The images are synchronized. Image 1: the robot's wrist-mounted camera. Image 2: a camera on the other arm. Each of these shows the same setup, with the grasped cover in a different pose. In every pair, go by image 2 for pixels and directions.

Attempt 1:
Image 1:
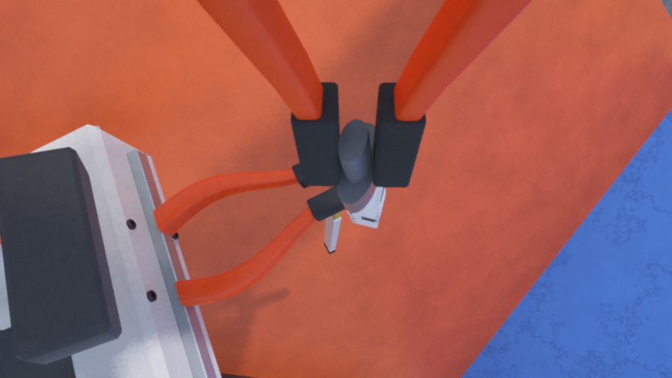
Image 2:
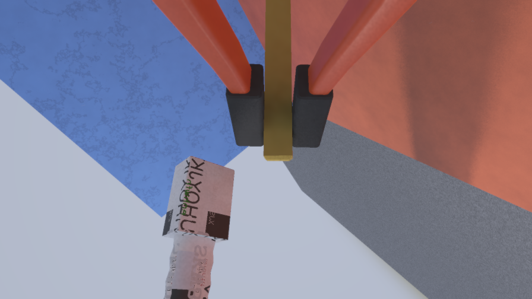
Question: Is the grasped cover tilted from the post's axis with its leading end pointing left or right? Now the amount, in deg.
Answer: Right, 3 deg
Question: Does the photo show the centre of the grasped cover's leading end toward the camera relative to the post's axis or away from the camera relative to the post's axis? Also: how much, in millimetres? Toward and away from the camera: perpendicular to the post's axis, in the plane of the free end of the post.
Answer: Away, 5.5 mm
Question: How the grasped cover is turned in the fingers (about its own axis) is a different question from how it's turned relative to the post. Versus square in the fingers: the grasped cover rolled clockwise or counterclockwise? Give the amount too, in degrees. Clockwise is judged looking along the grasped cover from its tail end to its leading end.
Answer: Clockwise, 14 deg
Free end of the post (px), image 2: x=278, y=160
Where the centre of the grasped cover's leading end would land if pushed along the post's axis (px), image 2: x=205, y=162

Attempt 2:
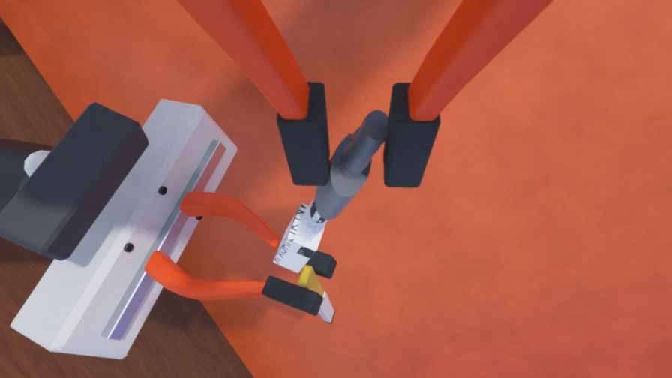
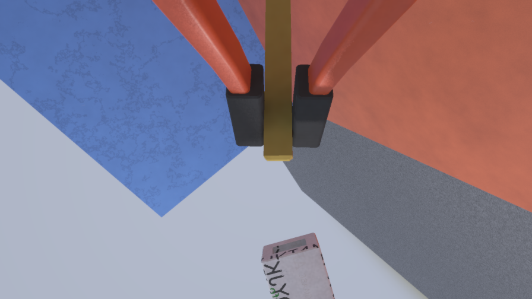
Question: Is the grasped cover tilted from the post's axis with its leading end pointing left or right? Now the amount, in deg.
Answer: Left, 16 deg
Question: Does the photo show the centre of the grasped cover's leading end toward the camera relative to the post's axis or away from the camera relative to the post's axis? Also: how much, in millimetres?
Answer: Toward, 3.1 mm
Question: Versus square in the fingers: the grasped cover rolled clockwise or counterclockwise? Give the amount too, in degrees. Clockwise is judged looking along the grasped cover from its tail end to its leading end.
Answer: Clockwise, 14 deg
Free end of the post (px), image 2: x=278, y=160
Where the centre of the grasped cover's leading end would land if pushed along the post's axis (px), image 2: x=288, y=157

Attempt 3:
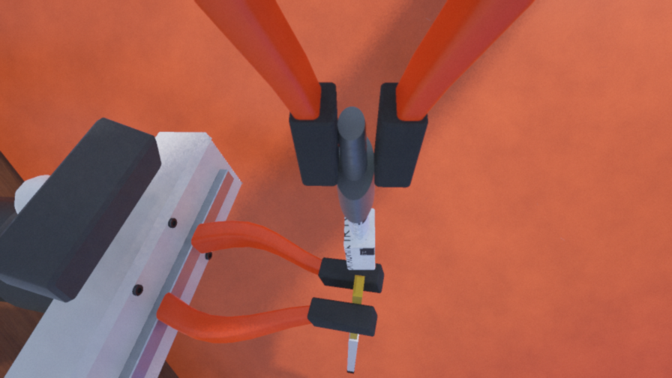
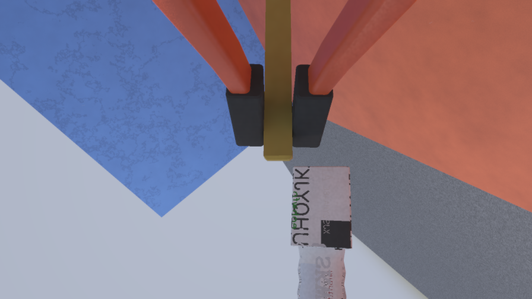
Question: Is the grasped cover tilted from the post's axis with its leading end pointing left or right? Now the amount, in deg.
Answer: Right, 2 deg
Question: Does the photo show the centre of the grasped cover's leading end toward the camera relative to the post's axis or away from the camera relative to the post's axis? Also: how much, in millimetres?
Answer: Toward, 0.4 mm
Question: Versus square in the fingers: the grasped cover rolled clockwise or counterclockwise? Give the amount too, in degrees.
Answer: 0 deg
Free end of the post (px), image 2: x=278, y=160
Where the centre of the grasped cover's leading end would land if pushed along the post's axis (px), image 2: x=321, y=159

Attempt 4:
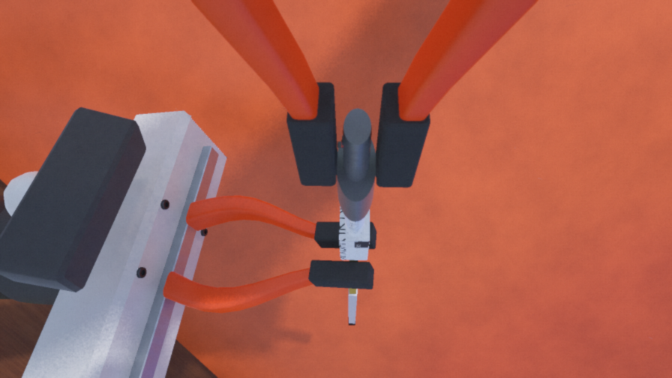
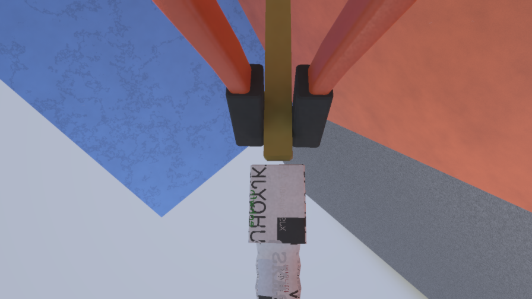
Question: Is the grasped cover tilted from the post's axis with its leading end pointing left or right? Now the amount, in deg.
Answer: 0 deg
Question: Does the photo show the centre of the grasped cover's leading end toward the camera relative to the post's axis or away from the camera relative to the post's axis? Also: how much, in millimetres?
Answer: 0.0 mm
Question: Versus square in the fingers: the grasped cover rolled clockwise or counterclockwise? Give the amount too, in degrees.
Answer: 0 deg
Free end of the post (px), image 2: x=278, y=160
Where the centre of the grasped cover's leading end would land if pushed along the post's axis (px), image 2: x=278, y=160

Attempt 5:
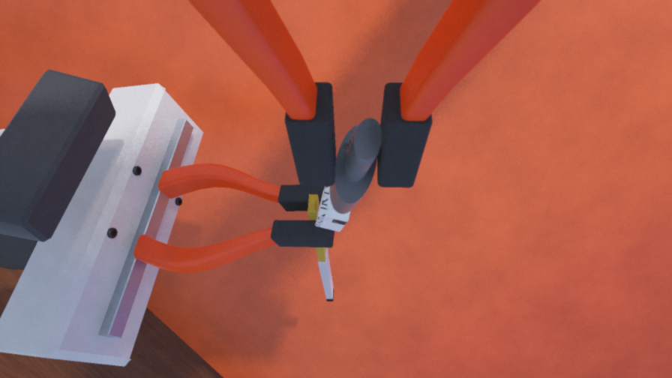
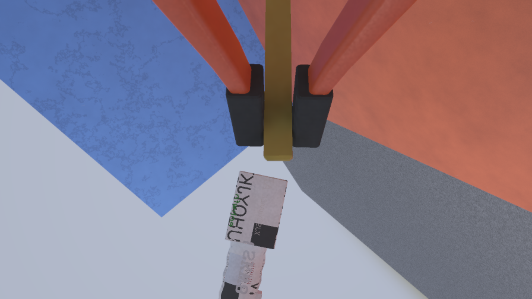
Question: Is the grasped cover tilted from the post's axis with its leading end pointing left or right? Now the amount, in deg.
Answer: Right, 11 deg
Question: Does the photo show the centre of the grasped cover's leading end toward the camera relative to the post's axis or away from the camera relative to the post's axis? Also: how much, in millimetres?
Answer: Away, 9.1 mm
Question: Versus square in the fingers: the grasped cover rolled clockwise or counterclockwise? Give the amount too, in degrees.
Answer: Clockwise, 11 deg
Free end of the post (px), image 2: x=278, y=160
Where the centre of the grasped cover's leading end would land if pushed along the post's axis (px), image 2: x=263, y=166

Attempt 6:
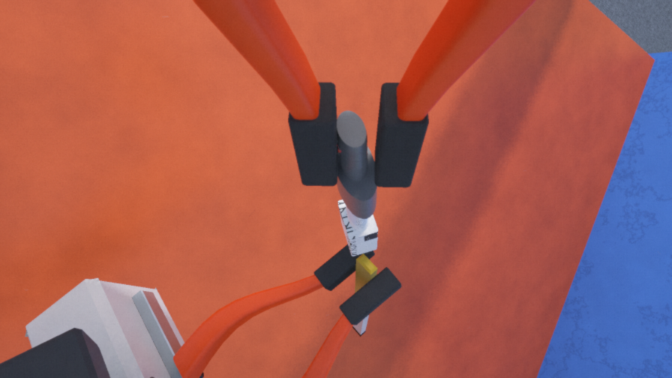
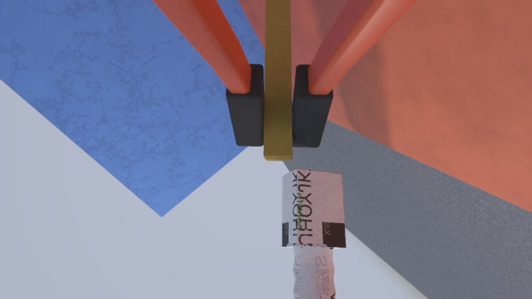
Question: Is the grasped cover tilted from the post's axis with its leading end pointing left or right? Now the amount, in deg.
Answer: 0 deg
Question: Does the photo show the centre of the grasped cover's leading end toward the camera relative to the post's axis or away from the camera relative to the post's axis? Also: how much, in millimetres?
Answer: Away, 4.6 mm
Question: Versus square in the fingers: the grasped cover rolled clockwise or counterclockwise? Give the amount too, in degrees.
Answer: Counterclockwise, 18 deg
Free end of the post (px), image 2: x=278, y=160
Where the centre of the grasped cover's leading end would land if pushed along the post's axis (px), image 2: x=310, y=163
